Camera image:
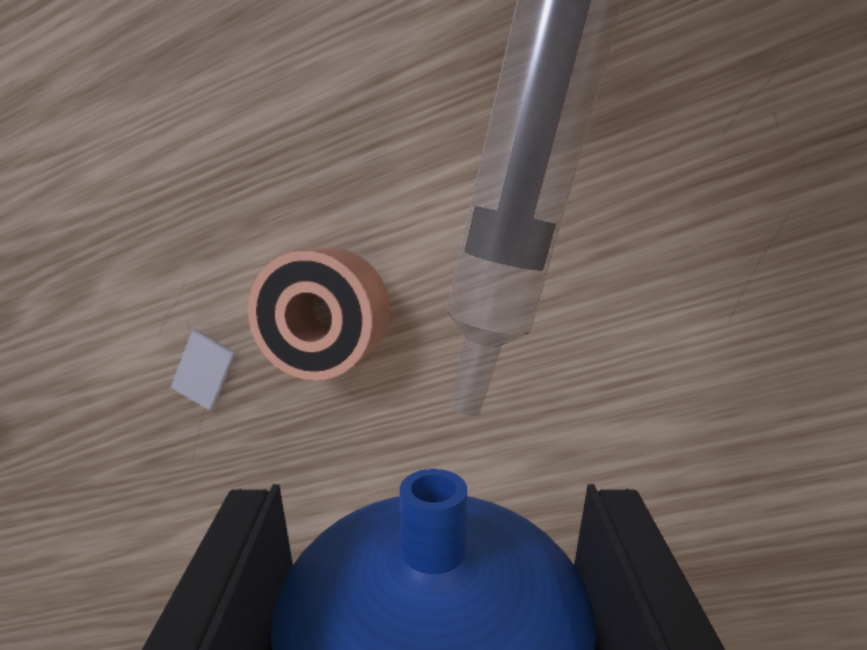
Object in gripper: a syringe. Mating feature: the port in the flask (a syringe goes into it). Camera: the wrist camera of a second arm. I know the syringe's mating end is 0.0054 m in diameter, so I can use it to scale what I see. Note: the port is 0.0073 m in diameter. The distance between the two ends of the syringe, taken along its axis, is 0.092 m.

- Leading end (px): [465, 408]
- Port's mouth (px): [433, 487]
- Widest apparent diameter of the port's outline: 45 px
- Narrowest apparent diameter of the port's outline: 27 px
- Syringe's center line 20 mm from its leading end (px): [499, 274]
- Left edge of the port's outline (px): [410, 487]
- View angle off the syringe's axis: 66 degrees
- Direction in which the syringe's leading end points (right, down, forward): [-0.21, 0.94, 0.26]
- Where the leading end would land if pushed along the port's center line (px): [463, 499]
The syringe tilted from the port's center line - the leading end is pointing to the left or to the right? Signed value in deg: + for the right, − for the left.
-12
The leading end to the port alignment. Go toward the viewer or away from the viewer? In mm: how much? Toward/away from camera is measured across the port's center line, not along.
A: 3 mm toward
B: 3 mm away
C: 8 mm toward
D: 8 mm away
B
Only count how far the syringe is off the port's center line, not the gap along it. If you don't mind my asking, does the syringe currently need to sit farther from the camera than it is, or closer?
farther
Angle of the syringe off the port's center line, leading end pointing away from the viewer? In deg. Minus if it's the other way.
-1
